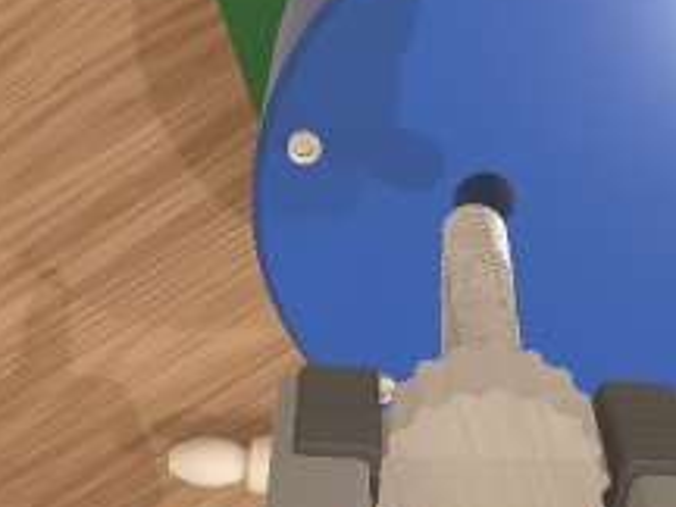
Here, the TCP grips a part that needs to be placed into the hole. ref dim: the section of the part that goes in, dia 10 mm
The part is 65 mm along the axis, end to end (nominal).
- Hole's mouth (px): (483, 202)
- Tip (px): (473, 233)
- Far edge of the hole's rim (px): (489, 230)
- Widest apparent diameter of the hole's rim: 64 px
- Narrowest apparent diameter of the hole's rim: 58 px
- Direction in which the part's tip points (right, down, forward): [0.08, -0.49, 0.87]
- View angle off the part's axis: 24°
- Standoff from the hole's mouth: 17.9 mm
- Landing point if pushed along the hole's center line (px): (463, 186)

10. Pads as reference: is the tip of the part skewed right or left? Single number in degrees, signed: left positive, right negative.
-4

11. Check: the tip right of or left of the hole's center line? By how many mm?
2.6 mm left

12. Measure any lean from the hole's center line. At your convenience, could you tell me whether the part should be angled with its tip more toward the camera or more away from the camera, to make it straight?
Toward

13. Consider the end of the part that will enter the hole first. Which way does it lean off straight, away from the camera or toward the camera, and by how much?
Away from the camera, 2°

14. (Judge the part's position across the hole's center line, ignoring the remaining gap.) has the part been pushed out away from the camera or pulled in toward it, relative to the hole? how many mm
pulled in toward the camera, 3.5 mm

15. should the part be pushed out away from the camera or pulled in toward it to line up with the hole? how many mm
pushed out away from the camera, 3.5 mm

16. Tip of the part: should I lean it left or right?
Left.

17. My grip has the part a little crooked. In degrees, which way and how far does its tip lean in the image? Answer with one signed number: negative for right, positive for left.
-3°
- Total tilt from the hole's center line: 4°
